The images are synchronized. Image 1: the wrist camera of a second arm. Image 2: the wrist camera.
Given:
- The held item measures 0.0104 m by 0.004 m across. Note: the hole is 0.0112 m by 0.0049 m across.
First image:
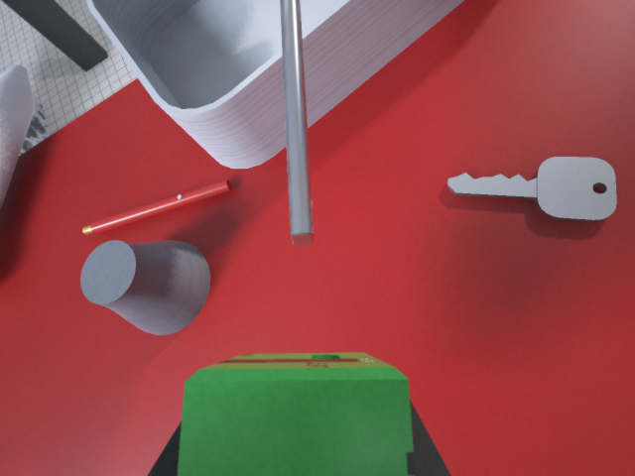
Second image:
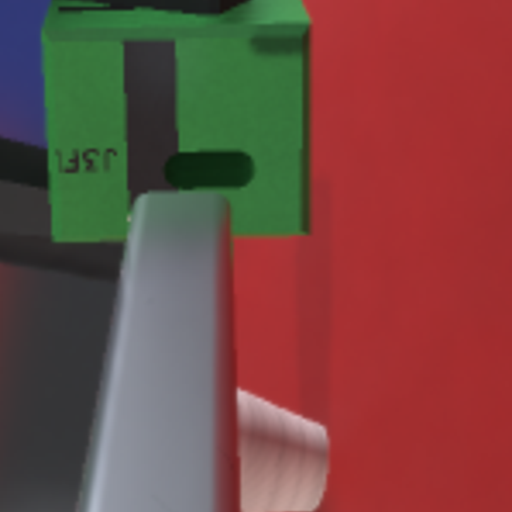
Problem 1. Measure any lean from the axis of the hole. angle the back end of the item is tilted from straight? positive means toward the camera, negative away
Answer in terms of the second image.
+3°
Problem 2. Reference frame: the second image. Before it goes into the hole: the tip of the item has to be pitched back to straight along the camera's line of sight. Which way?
Toward the lens
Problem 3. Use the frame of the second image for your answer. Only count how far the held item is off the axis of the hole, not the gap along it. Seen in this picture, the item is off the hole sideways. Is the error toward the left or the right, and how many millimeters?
Toward the left, 3.4 mm
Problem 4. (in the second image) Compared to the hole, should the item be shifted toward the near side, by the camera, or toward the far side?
Toward the far side, 4.2 mm.
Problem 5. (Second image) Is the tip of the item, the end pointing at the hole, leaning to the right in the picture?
Yes
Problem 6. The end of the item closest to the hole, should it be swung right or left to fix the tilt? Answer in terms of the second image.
It should be swung left.
